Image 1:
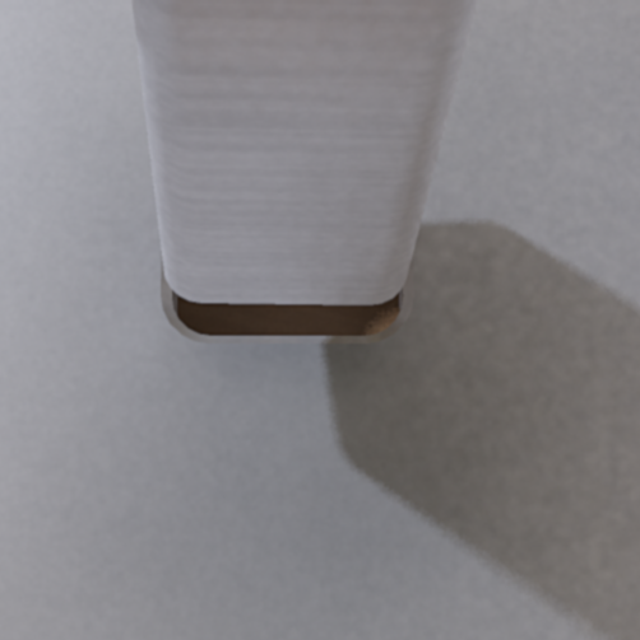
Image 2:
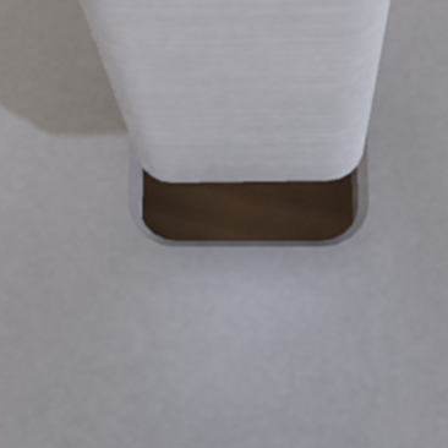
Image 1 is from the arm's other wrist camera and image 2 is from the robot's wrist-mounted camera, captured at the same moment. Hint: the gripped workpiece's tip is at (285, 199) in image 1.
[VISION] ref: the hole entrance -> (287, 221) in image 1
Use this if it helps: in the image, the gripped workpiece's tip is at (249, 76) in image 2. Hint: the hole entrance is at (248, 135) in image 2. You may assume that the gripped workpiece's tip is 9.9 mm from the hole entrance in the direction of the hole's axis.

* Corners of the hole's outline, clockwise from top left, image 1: (174, 113), (401, 113), (404, 333), (170, 333)
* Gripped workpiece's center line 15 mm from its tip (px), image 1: (291, 110)
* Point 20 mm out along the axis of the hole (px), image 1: (283, 144)
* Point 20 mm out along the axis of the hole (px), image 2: (252, 32)
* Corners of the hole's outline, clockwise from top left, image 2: (141, 37), (354, 37), (360, 237), (137, 237)
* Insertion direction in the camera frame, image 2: [0.00, 0.29, 0.96]
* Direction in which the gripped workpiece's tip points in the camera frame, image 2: [0.04, 0.16, 0.99]
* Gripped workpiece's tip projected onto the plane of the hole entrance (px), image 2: (248, 124)
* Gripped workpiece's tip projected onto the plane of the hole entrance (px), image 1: (287, 233)
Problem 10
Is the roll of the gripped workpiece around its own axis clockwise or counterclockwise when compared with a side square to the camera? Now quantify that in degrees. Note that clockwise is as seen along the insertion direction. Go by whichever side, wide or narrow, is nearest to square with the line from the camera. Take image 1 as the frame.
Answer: 3° counterclockwise
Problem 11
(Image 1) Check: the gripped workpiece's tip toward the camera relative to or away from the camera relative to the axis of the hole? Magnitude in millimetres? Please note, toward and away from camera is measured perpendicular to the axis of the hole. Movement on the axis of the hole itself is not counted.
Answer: 1.1 mm toward
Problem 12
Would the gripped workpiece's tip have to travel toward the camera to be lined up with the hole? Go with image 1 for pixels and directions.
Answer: No
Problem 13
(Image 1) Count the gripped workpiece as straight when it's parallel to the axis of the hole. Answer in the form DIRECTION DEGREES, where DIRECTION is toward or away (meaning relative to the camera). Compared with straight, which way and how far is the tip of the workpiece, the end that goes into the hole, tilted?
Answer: toward 8
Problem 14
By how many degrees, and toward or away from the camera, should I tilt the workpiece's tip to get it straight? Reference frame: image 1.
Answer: 8 degrees, away from the camera.
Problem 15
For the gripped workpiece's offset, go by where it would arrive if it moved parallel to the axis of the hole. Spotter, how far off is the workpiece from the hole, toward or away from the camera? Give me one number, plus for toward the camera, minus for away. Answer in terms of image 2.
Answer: -1.1 mm
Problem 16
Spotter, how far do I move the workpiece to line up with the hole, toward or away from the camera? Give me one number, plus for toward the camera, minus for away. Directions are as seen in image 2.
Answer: +1.1 mm
